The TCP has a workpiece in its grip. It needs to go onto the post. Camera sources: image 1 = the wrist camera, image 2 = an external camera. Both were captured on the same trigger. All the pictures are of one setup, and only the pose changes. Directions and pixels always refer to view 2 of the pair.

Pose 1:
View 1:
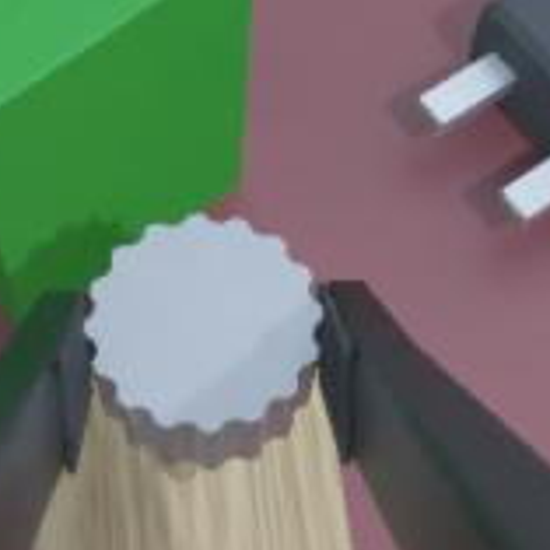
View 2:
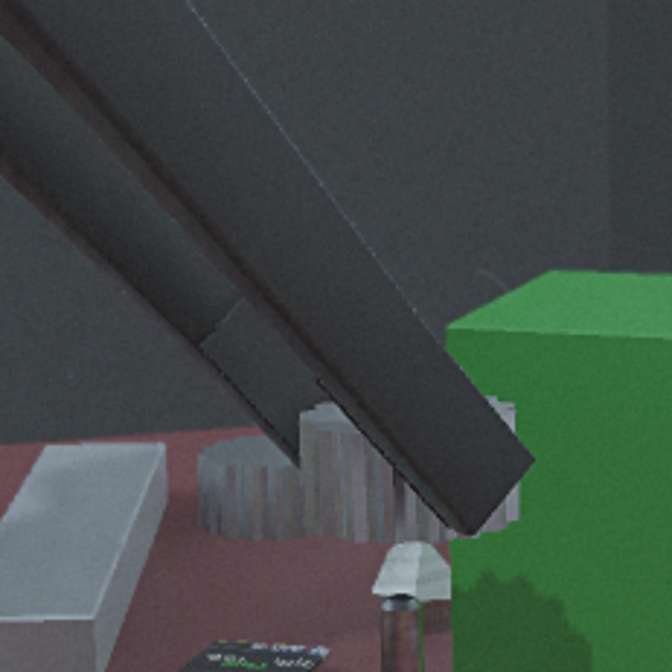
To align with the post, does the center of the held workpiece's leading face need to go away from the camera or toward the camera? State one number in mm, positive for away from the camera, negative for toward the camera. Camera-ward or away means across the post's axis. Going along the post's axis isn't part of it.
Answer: +3
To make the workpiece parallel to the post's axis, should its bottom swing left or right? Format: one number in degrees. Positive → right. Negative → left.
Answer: -1

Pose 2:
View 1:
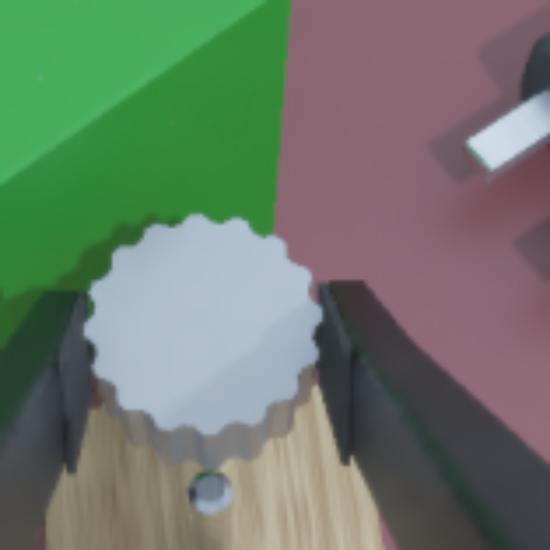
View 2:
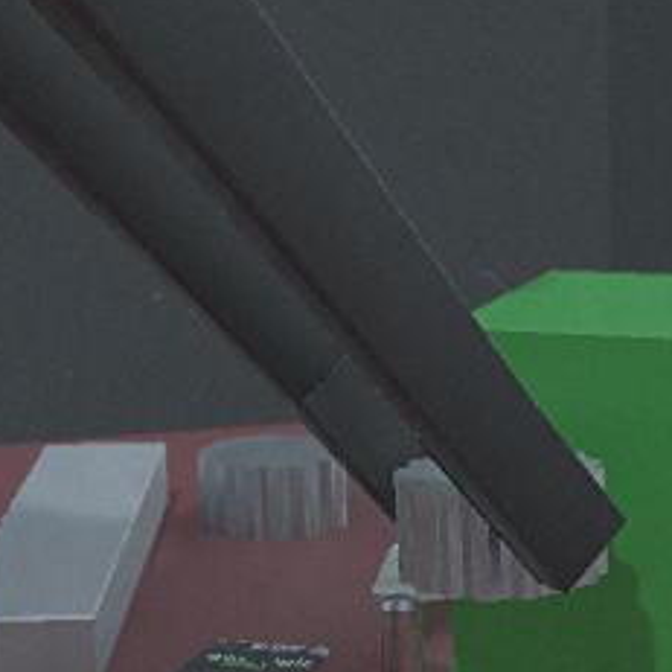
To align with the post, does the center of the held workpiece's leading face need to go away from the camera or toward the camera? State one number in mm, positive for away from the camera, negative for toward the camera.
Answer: -9
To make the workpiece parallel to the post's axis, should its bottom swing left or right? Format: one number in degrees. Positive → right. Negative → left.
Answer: -2

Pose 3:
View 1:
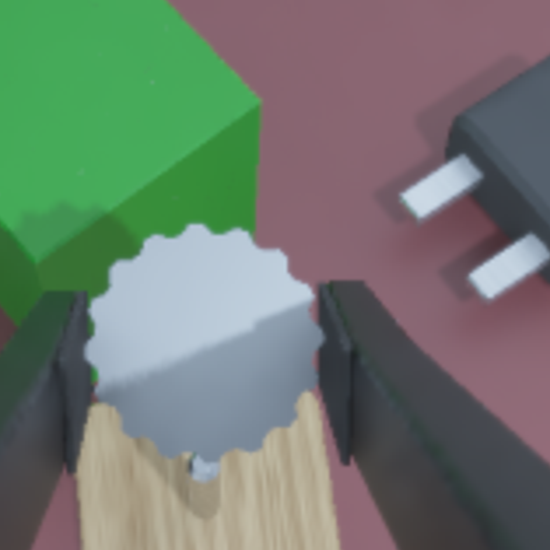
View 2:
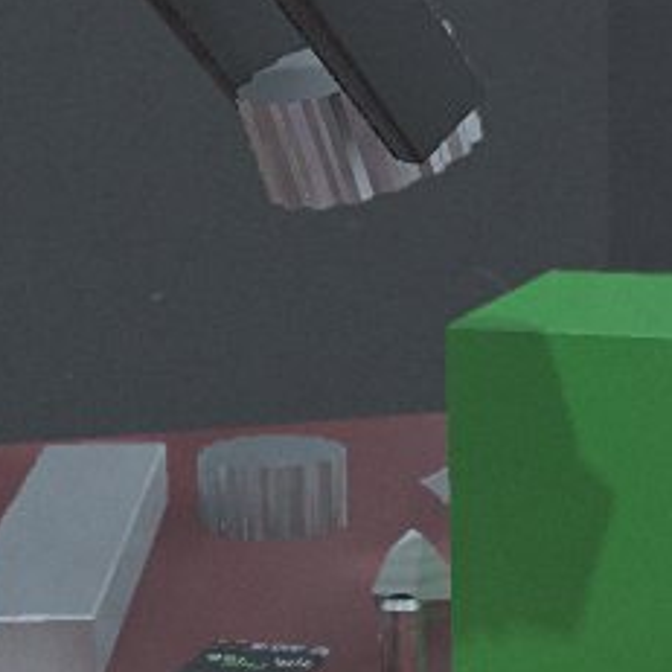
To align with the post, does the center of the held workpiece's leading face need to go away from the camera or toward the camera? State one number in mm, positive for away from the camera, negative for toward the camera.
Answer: +2
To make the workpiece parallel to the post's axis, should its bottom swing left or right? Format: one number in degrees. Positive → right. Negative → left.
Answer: -16

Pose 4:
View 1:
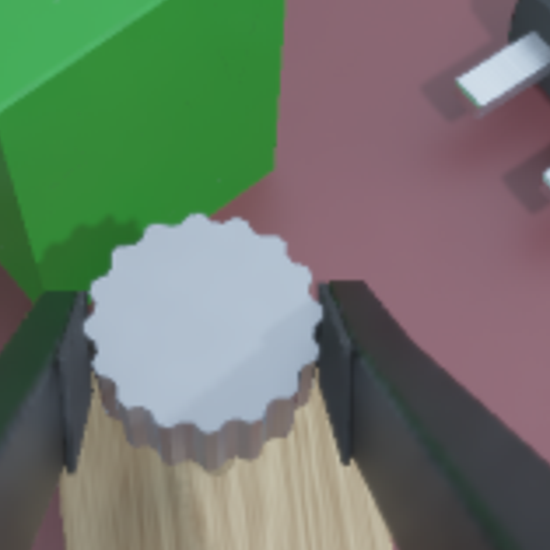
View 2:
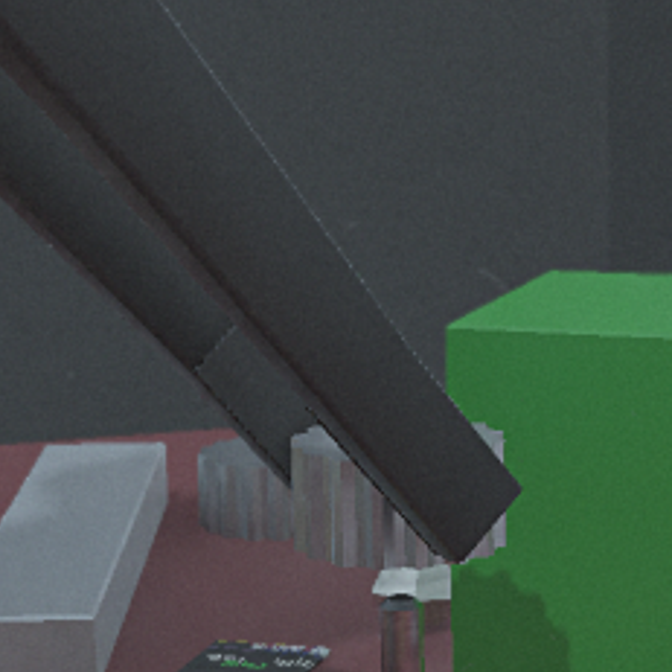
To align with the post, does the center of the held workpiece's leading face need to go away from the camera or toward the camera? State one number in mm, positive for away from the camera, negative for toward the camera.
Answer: -2
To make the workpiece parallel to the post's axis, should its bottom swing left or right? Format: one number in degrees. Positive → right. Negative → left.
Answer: 0

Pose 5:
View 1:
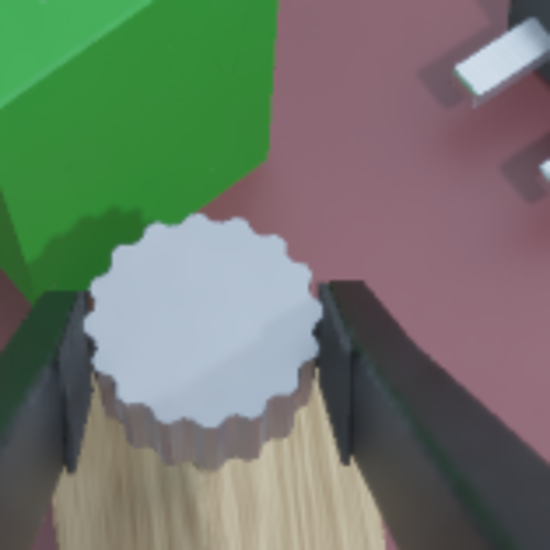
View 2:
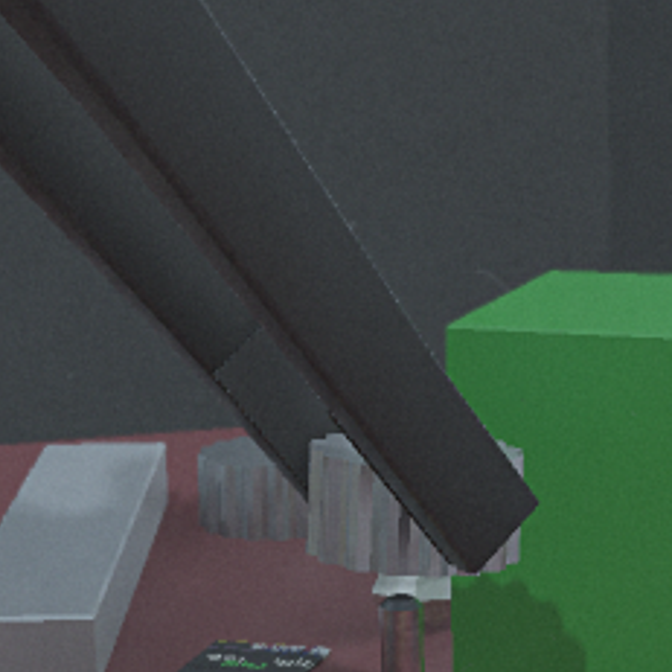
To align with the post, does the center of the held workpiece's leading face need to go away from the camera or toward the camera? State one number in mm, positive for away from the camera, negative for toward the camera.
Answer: -1
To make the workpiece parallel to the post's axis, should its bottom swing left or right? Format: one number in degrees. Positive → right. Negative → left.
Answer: +4

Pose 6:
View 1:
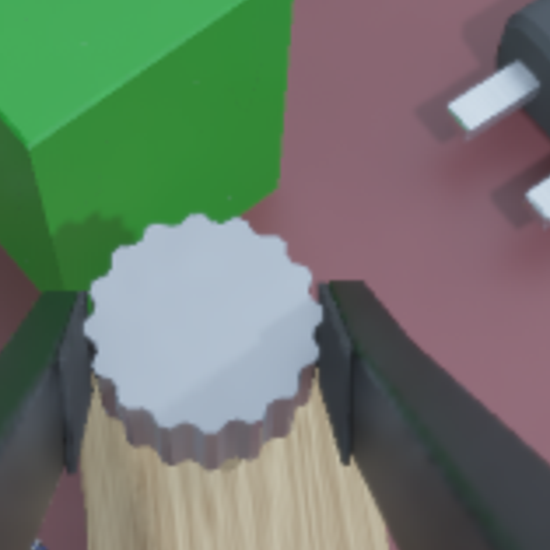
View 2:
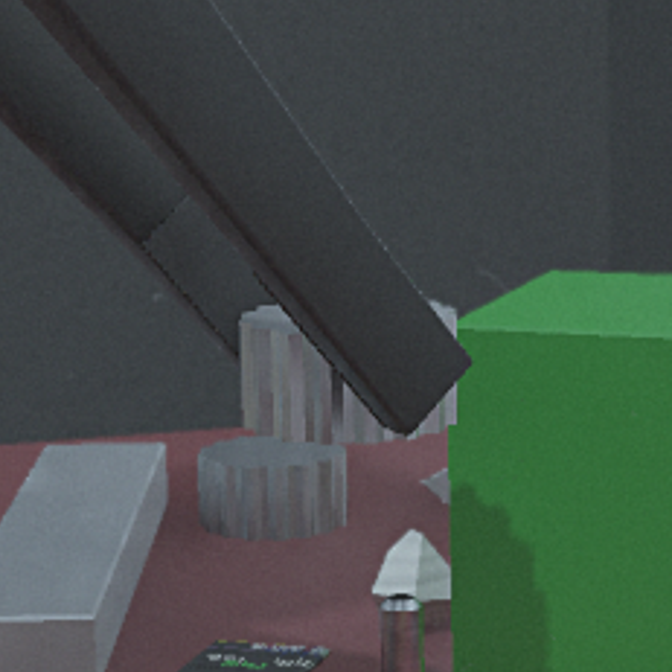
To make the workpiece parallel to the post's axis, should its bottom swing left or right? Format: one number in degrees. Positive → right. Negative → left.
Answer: 0
